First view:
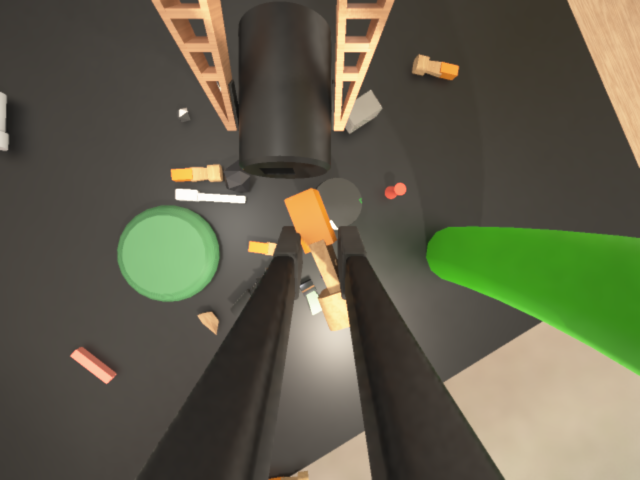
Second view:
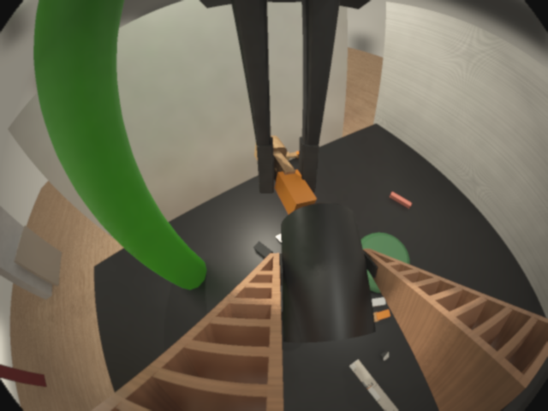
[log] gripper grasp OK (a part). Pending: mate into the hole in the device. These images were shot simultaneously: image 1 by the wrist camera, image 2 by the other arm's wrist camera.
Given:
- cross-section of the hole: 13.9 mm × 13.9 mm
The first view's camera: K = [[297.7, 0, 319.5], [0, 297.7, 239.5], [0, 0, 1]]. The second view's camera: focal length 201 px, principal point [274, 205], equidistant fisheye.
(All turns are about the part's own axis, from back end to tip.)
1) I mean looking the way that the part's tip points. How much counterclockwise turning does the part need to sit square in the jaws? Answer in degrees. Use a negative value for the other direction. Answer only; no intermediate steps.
-11

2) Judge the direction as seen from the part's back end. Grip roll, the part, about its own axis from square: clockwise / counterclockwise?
counterclockwise

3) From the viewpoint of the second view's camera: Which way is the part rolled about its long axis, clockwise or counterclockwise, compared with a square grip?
clockwise

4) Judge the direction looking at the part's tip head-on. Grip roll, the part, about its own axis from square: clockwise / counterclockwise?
clockwise
